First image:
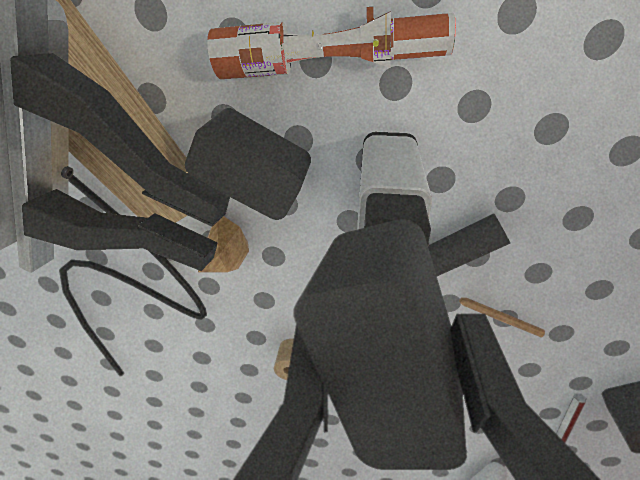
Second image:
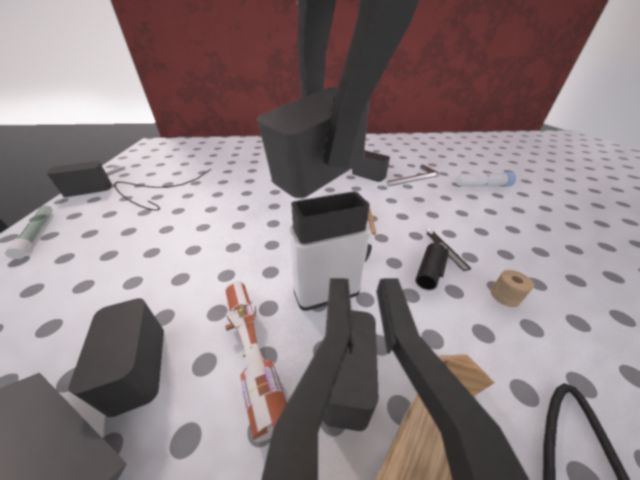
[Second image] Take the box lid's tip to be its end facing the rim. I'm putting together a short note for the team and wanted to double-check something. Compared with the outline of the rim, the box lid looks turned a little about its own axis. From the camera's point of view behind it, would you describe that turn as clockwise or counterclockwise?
Counterclockwise
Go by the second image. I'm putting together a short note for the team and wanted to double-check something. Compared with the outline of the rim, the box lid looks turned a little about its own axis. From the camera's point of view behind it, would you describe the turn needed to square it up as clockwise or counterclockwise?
Clockwise
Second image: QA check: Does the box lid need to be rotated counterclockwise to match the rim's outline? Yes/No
No
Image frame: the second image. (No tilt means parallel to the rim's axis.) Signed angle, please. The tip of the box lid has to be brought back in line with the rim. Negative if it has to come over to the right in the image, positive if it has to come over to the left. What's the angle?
3°
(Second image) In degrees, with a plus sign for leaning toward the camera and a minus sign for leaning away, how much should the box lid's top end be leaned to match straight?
-11°
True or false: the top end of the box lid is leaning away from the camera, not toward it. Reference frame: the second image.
False
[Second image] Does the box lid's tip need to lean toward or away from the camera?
It needs to lean toward the camera.
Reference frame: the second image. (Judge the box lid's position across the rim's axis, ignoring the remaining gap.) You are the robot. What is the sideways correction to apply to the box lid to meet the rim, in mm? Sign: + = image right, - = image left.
+6 mm
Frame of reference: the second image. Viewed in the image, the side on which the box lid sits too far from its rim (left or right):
Left
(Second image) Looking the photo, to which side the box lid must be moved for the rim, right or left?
Right
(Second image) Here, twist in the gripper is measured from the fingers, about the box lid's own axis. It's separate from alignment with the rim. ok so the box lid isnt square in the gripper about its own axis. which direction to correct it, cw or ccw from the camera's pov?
cw
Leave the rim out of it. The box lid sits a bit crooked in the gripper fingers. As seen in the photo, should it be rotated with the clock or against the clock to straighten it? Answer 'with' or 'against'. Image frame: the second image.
with
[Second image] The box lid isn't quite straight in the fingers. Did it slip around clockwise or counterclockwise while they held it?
It slipped around counterclockwise, 21 degrees.
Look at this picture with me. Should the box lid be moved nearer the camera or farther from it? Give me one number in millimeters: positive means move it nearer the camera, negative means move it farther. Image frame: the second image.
-2 mm
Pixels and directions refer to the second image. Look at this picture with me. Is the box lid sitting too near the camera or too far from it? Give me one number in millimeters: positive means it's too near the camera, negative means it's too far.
+2 mm
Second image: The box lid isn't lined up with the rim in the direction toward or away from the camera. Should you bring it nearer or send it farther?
Farther
